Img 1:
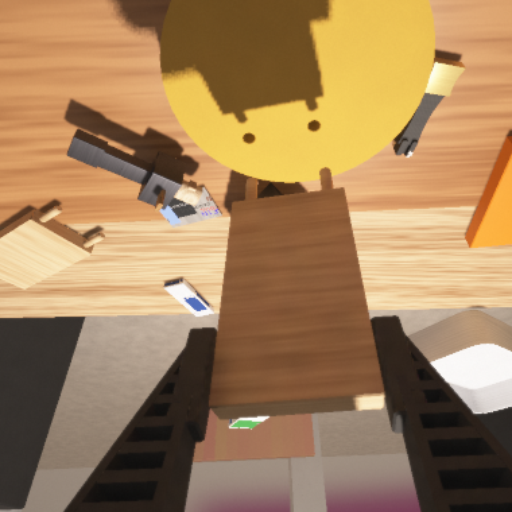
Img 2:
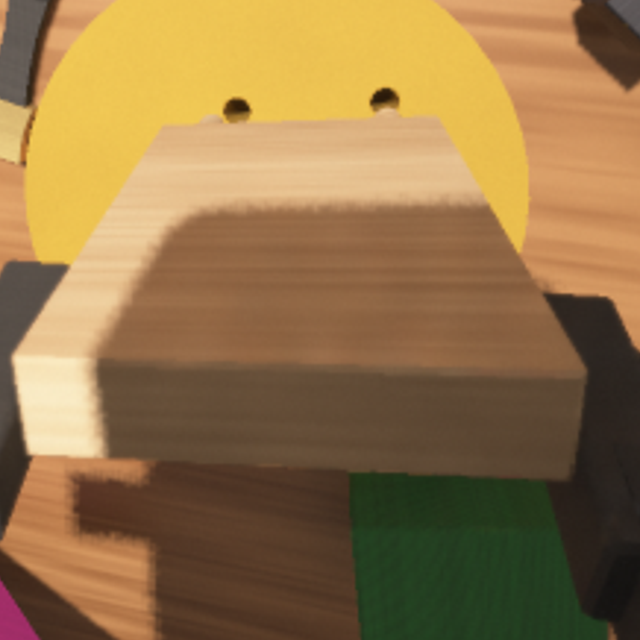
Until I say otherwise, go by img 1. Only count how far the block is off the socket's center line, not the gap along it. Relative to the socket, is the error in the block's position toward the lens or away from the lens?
Away from the lens

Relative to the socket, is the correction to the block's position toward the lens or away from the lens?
Toward the lens

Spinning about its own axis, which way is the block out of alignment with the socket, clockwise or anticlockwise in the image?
It's out clockwise.

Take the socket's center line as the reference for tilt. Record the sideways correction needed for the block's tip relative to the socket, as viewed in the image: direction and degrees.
Left, 2°

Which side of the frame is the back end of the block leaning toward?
Left

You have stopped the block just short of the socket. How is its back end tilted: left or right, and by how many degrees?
Left, 2°

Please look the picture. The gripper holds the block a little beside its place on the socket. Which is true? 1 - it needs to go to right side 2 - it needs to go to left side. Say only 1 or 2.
2

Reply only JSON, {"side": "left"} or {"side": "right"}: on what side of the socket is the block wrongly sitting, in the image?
{"side": "right"}

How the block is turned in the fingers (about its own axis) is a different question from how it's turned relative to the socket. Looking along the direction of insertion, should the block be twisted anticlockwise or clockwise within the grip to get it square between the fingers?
clockwise

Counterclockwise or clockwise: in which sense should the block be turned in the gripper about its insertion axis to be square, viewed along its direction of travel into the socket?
Clockwise

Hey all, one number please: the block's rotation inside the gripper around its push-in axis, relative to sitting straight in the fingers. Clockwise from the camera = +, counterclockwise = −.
-4°

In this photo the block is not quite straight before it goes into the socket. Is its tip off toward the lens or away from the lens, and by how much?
Away from the lens, 4°

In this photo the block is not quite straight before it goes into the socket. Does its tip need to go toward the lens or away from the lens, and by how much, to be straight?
Toward the lens, 4°
